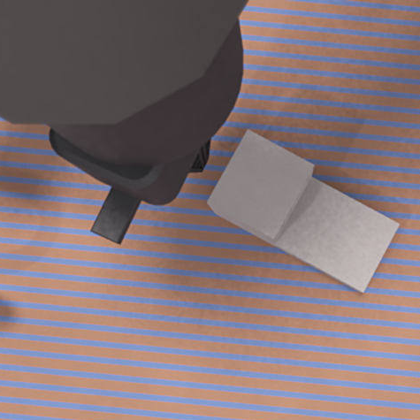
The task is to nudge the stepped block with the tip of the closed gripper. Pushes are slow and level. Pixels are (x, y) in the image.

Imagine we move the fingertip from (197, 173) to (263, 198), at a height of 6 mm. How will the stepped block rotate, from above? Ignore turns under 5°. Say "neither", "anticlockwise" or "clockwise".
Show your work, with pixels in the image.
In the image, it goes mostly right.
The center of mass is at (285, 204).
The push's line passes through the center of mass.
Pushing right, through the center of mass, slides it with almost no turn.
Answer: neither
